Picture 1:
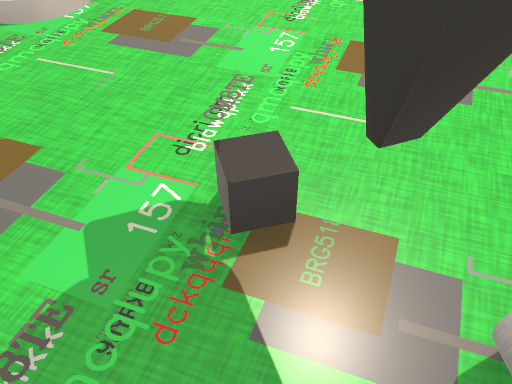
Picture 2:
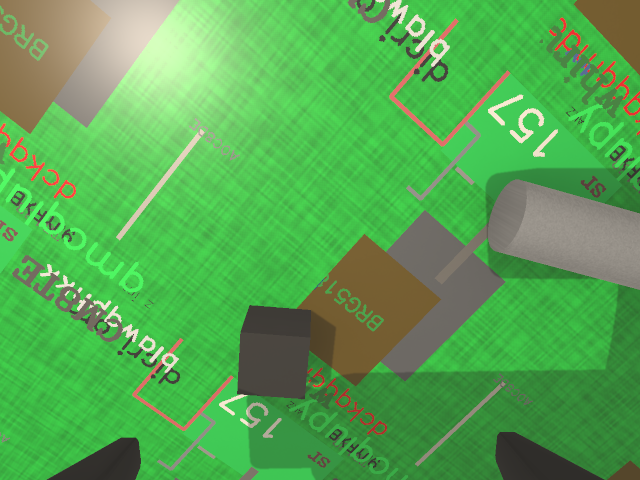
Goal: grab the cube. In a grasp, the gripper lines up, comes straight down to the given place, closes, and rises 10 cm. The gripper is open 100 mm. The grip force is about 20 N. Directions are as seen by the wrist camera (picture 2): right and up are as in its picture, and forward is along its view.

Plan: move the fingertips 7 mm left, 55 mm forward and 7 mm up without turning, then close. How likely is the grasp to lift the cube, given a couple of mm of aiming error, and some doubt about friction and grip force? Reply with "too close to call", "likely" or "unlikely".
too close to call
